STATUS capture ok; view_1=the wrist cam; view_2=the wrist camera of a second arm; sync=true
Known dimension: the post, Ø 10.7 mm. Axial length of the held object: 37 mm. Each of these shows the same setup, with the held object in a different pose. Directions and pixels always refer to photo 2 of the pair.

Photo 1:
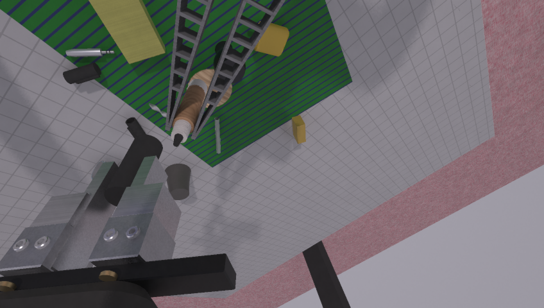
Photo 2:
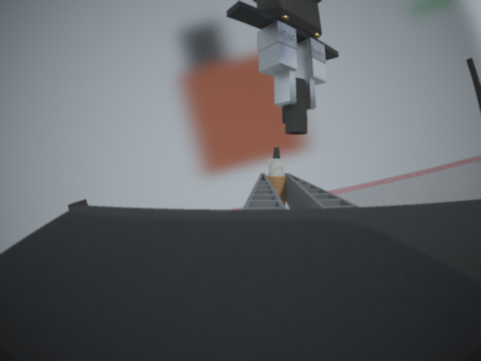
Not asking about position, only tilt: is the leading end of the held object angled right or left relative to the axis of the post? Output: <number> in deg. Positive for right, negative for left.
1
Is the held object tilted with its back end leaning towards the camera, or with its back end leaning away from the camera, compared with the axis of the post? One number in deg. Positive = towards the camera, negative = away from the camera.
-1
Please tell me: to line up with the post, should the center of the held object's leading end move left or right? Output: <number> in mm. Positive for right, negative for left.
-13.3
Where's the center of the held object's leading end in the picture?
[296, 133]
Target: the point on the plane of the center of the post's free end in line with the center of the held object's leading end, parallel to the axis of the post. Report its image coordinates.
[296, 147]

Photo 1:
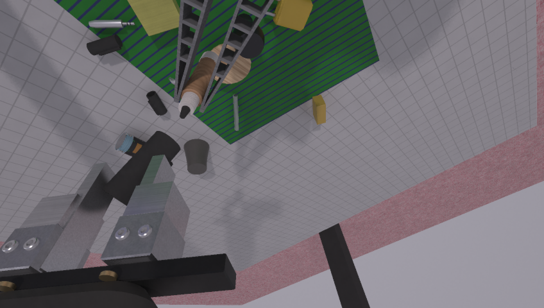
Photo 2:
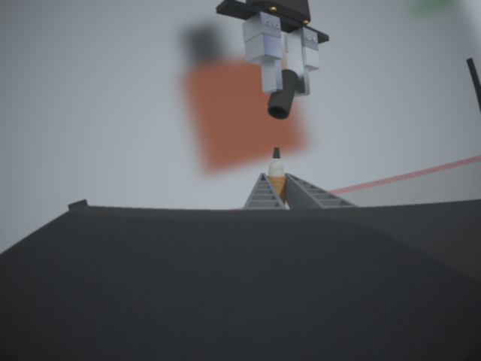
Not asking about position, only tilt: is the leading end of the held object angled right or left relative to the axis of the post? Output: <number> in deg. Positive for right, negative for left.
-13
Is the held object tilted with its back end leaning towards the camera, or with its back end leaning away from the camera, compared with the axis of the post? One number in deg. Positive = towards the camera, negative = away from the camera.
-27
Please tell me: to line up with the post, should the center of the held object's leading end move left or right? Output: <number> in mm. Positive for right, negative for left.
-0.7
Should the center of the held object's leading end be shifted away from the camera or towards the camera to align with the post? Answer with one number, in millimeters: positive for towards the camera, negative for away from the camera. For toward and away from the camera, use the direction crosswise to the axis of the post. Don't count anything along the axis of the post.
-1.6
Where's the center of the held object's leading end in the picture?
[277, 112]
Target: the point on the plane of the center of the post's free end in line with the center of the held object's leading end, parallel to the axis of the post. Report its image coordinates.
[277, 147]

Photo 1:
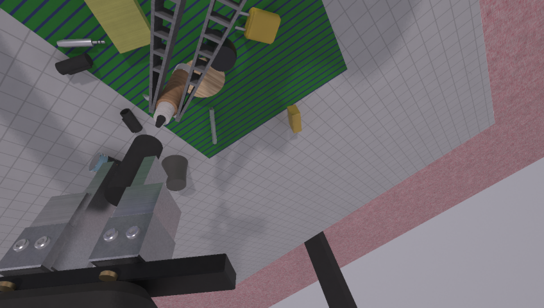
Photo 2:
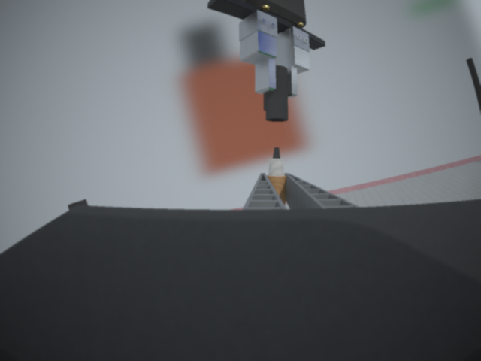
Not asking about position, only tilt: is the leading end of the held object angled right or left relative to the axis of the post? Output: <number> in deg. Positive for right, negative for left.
0
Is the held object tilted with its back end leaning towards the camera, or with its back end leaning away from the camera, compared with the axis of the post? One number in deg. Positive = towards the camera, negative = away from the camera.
0
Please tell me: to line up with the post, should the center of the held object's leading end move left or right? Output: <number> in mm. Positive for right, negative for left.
0.0
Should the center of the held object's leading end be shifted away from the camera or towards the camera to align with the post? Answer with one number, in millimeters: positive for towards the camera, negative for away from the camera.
0.0
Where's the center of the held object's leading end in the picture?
[276, 120]
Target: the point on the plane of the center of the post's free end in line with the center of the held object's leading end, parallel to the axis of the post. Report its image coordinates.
[276, 147]

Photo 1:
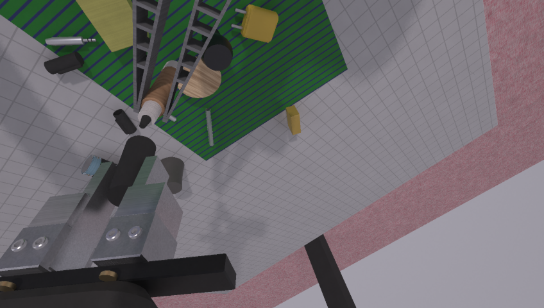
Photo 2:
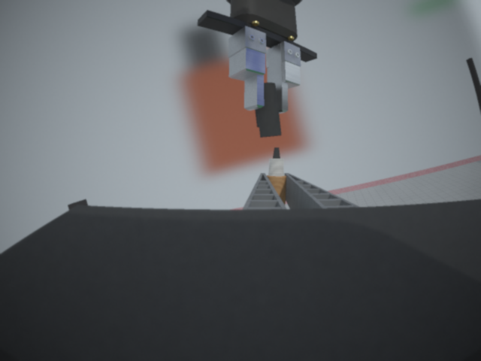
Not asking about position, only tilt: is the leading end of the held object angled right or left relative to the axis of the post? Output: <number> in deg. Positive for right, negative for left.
7
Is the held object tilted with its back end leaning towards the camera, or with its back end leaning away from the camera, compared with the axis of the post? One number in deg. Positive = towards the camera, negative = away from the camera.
6
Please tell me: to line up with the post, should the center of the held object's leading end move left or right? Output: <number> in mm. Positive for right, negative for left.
4.1
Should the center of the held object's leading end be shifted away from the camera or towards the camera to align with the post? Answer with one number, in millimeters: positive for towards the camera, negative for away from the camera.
6.8
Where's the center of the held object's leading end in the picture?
[270, 136]
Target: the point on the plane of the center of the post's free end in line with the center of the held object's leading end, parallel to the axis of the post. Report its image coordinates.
[270, 147]
